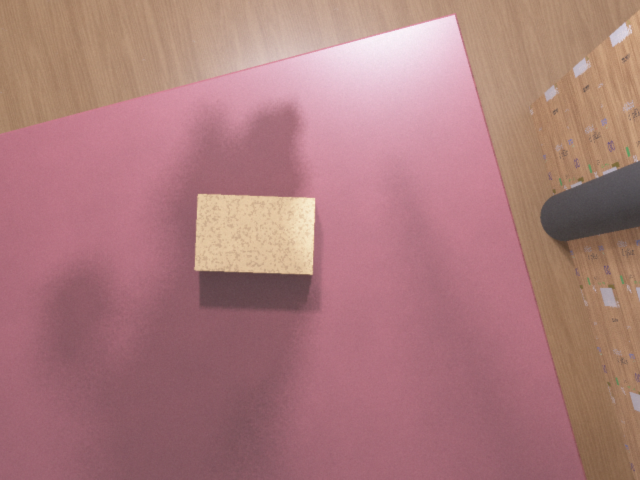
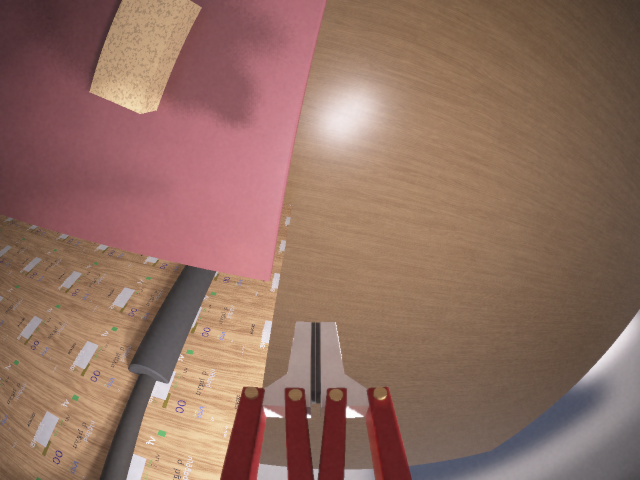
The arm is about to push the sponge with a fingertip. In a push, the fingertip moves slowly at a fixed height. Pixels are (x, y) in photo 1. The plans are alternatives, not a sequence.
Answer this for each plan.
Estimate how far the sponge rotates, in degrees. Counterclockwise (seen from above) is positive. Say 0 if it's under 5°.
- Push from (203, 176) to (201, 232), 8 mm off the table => 31
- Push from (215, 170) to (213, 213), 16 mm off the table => 20
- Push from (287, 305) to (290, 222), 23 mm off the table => 40
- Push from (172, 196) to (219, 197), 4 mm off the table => -11
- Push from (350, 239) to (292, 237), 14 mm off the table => 0
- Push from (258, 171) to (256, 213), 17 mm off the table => 0
